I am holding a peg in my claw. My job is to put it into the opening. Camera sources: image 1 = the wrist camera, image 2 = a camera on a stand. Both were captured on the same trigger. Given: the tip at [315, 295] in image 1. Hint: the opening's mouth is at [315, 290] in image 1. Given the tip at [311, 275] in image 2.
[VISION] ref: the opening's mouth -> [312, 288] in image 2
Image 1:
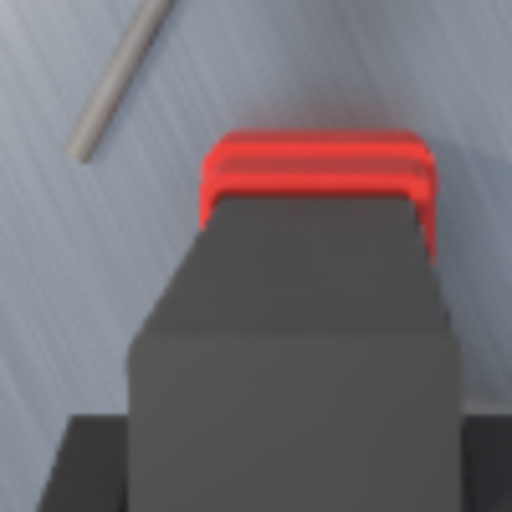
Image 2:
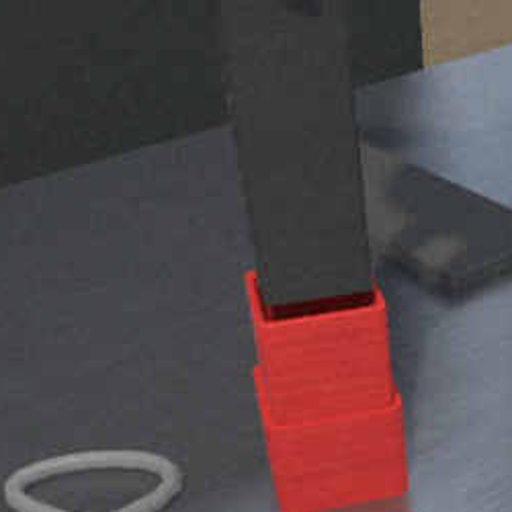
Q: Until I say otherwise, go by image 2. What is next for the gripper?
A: It's lined up and straight, so push it straight in.
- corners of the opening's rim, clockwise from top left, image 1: [215, 191], [414, 192], [414, 388], [216, 388]
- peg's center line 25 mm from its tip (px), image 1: [311, 331]
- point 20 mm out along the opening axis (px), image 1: [311, 317]
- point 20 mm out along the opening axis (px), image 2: [302, 212]
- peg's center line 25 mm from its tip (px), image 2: [298, 177]
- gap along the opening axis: 3.6 mm
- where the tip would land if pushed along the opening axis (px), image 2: [313, 288]
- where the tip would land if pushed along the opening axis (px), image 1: [315, 291]
